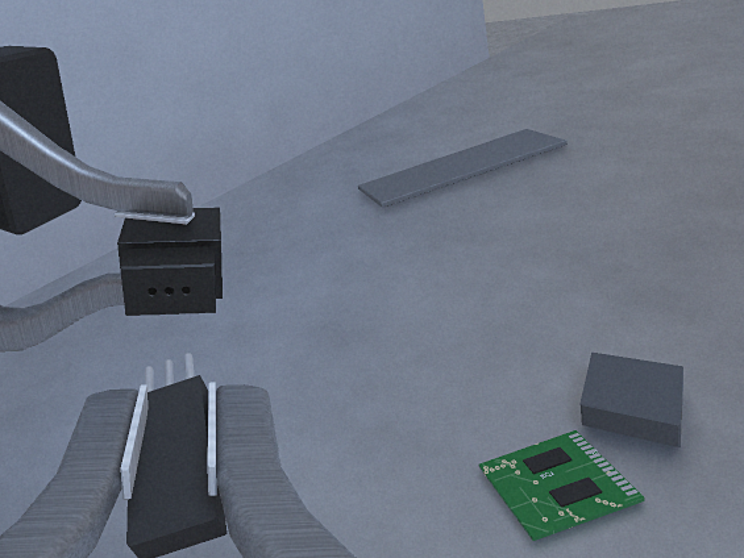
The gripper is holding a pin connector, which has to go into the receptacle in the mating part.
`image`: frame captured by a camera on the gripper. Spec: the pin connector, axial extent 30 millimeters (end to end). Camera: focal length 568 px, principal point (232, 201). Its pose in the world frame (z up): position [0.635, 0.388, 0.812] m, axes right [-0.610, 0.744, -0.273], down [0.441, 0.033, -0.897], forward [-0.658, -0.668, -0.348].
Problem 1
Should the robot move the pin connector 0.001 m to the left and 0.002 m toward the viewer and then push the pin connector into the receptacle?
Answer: Not yet. That move goes the wrong way. Tilt the pin connector's tail end 6.3 degrees to the left and 4.7 degrees toward the viewer, pivoting on its tip. Twist it 17.5 degrees clockwise, as seen from its tail end. Move the pin connector 0.001 m to the left and 0.002 m away from the viewer. Then push it straight in.
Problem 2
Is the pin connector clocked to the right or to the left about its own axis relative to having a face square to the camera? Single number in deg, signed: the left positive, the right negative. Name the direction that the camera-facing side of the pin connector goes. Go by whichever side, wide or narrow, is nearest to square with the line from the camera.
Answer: +19.1
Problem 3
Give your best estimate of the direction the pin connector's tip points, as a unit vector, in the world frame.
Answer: [-0.70, -0.69, 0.18]
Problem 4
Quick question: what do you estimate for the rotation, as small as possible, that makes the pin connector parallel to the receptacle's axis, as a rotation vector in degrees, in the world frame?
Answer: [4, -5, -4]
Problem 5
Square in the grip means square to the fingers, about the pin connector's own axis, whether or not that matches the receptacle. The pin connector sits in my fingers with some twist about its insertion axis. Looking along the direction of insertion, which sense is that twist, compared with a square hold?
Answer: Counterclockwise
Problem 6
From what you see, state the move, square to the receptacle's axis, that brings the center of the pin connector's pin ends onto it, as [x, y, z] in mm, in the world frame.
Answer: [1.1, -1.4, -0.9]
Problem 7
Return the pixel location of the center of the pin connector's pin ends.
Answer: (168, 362)
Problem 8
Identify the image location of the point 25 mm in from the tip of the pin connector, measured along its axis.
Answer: (175, 505)
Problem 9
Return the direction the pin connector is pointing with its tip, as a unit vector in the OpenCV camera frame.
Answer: [-0.13, -0.50, 0.86]
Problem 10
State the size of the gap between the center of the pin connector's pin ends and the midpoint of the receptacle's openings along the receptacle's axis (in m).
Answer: 0.023 m
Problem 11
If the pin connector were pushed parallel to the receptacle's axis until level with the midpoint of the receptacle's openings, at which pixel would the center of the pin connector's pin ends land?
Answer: (176, 285)
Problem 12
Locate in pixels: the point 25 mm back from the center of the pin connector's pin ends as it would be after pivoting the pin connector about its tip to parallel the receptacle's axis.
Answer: (155, 495)
